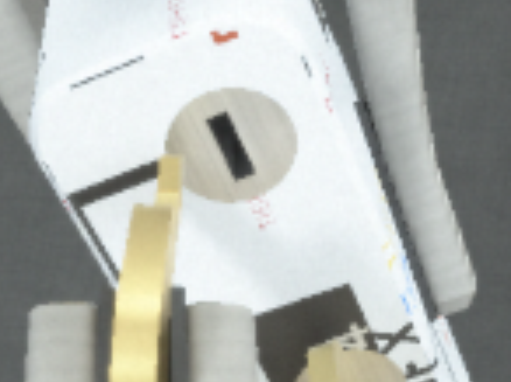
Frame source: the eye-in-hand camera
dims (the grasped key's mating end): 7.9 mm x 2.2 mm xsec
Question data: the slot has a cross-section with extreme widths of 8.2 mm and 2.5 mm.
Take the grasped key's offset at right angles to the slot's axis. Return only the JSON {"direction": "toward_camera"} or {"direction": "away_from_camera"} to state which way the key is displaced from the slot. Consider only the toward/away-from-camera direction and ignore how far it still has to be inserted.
{"direction": "away_from_camera"}

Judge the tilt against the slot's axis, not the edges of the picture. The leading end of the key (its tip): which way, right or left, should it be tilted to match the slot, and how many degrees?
Left, 3°

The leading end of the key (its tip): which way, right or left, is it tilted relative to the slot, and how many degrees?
Right, 3°

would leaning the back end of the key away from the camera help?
yes

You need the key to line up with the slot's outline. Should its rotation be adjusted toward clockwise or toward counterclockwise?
It should be adjusted toward counterclockwise.

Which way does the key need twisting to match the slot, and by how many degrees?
Counterclockwise, 25°

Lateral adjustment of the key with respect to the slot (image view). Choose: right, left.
Right
